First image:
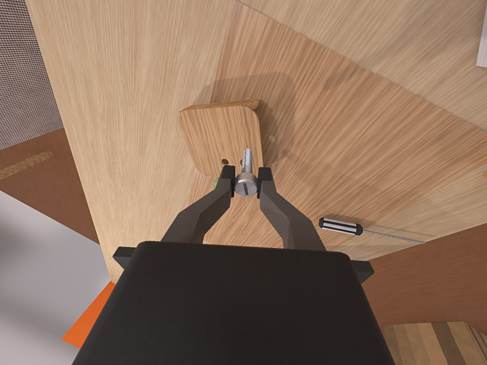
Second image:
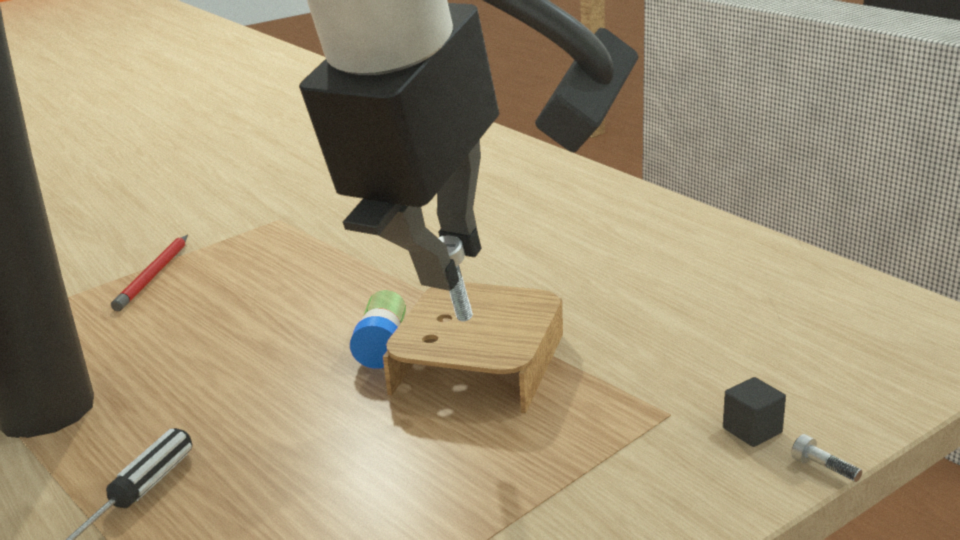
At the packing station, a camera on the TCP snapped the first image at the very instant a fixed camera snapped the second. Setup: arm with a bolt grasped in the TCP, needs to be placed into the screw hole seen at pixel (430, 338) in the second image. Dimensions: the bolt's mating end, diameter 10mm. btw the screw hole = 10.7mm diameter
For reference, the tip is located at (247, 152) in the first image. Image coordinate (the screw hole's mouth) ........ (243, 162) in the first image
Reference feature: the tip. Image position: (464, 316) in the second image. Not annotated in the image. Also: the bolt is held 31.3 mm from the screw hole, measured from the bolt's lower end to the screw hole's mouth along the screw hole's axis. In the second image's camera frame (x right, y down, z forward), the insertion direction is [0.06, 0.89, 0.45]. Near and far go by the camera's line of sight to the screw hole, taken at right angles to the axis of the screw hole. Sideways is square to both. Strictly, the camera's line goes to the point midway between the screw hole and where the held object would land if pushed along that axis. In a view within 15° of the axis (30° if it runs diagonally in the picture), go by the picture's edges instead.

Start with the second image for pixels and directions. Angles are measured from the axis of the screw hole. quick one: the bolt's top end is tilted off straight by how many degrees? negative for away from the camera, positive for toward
+13°
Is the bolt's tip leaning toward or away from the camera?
It's leaning away from the camera.
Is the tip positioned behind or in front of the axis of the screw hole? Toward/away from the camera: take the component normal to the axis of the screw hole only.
in front
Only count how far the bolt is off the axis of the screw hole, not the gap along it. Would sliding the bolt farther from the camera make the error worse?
No
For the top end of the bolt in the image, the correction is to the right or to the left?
right
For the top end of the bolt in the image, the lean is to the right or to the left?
left
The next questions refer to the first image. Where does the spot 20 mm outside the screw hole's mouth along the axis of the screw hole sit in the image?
(238, 171)
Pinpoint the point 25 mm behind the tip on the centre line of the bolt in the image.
(247, 166)
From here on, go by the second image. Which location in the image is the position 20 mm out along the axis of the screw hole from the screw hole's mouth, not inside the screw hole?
(427, 311)
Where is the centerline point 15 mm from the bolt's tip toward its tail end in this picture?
(459, 298)
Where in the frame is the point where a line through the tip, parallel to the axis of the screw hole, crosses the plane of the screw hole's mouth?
(468, 360)
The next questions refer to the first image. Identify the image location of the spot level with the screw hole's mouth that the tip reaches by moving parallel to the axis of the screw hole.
(255, 139)
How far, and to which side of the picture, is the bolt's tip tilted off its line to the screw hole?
14° to the left
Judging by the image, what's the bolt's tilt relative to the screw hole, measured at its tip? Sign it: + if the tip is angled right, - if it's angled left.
-14°
